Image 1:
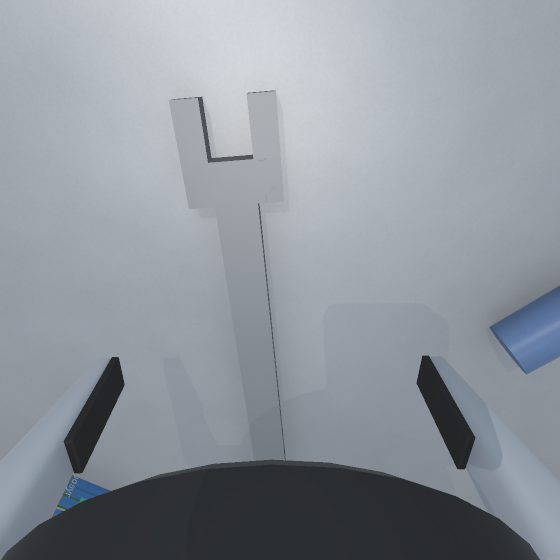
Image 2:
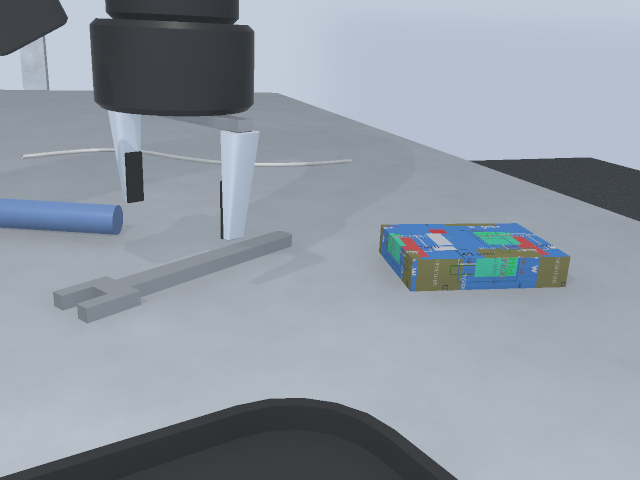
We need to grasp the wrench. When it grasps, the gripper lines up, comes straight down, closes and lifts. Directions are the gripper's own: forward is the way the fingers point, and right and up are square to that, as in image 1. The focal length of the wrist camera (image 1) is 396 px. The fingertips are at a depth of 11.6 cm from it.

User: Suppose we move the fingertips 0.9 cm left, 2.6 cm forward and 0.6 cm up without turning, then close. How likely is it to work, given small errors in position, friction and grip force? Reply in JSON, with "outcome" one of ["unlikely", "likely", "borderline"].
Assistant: {"outcome": "borderline"}

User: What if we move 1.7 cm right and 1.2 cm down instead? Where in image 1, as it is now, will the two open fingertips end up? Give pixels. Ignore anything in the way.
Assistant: [185, 400] and [466, 399]

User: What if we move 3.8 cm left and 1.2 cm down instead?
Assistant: [2, 402] and [289, 400]

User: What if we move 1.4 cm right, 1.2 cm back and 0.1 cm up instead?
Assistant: [158, 399] and [484, 396]

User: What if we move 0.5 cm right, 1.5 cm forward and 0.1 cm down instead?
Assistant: [155, 343] and [418, 342]
